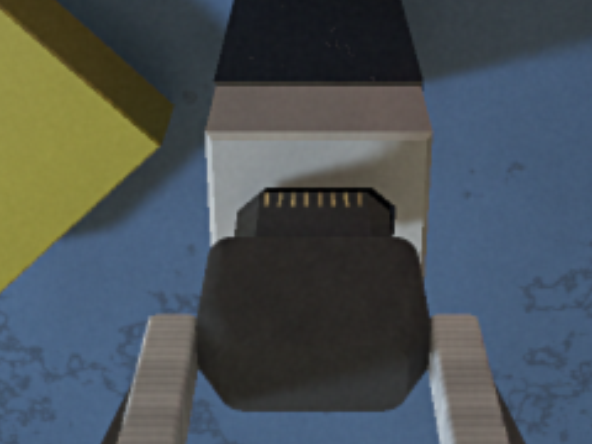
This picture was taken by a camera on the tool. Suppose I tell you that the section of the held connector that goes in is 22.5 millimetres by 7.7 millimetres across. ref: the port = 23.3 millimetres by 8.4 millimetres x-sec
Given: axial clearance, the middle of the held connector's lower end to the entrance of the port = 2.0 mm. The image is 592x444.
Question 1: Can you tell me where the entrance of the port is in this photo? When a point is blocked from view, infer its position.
[319, 211]
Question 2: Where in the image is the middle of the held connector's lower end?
[313, 214]
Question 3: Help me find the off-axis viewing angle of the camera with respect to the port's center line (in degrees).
31
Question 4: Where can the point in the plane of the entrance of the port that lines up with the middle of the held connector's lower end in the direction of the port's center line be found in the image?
[313, 207]
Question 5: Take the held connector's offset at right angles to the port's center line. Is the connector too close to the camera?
Yes.
